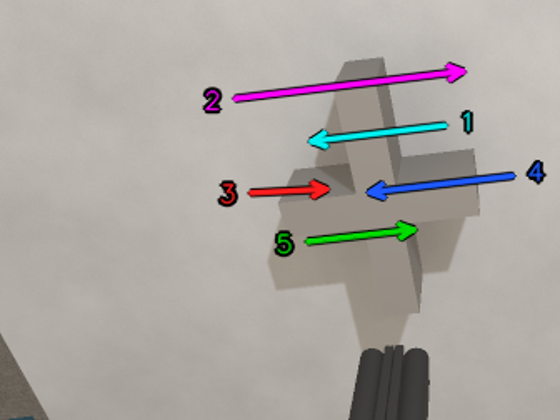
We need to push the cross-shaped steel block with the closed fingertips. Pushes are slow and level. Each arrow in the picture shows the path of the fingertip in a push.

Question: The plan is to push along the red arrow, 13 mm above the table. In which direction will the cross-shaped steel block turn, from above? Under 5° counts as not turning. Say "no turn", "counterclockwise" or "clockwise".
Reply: no turn
